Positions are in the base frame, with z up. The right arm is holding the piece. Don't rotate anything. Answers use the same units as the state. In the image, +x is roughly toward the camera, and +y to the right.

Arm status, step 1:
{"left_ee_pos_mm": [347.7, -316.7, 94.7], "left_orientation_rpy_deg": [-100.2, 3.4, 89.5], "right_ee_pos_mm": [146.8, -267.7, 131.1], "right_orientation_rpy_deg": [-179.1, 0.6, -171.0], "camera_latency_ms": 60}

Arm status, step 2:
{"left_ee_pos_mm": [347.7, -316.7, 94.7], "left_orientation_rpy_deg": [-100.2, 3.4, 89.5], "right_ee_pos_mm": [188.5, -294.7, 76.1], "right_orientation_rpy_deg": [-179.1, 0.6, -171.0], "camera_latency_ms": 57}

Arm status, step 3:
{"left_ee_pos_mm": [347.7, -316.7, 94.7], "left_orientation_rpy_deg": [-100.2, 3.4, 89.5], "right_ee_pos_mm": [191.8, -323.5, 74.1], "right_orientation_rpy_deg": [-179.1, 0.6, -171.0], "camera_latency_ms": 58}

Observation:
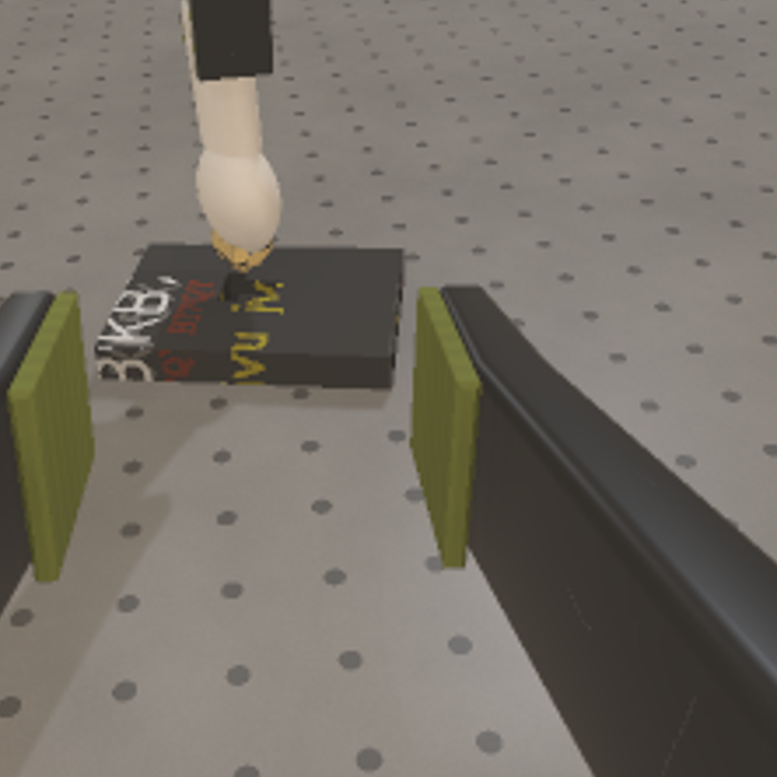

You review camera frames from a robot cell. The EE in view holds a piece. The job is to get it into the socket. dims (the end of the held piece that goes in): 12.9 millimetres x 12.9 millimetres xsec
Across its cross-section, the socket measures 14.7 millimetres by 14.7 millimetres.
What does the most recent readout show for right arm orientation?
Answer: [-179.1, 0.6, -171.0]

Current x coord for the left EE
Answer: 347.7 mm

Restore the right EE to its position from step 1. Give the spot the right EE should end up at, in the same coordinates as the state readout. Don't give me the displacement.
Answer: [146.8, -267.7, 131.1]
